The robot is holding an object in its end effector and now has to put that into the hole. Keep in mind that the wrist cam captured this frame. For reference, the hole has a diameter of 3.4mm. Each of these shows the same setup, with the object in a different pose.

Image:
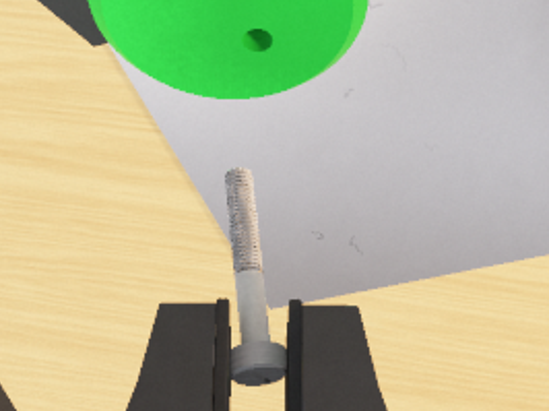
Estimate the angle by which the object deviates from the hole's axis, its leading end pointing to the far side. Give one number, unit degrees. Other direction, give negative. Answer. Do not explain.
-3
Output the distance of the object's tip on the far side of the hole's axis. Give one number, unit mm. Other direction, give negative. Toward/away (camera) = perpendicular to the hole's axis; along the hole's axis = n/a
2.5
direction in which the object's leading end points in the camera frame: [-0.10, -0.93, 0.35]

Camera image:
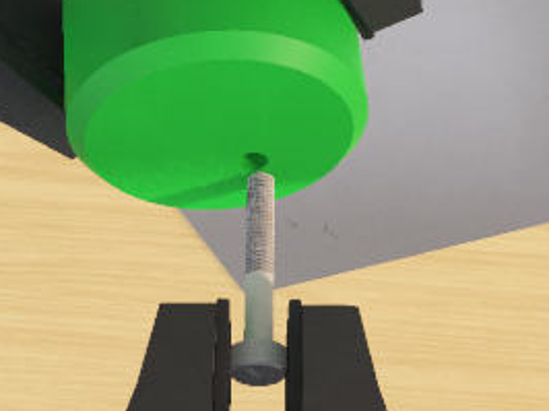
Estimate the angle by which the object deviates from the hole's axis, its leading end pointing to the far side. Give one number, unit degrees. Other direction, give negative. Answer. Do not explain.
6
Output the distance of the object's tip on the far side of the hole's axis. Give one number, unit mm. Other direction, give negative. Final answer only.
3.3
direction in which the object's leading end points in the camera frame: [0.01, -0.91, 0.41]

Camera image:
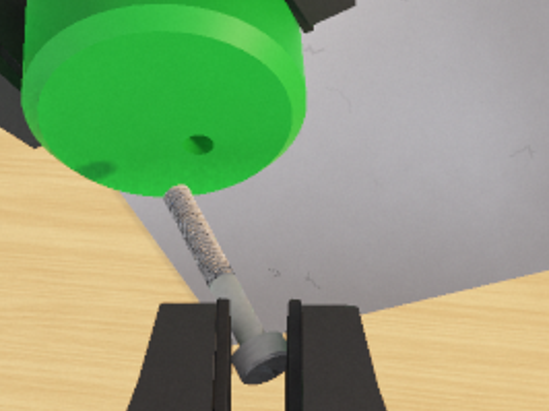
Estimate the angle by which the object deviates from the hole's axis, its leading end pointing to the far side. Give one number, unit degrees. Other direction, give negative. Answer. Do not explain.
2
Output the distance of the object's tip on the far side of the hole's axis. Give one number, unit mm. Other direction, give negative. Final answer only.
-0.6
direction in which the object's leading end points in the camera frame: [-0.43, -0.82, 0.37]

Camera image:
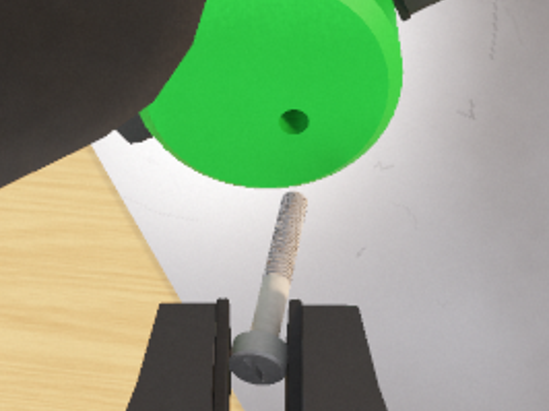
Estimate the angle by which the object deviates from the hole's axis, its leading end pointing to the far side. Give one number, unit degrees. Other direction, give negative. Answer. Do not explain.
-3
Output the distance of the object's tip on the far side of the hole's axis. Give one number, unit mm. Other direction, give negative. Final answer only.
3.3
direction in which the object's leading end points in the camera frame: [0.17, -0.82, 0.55]
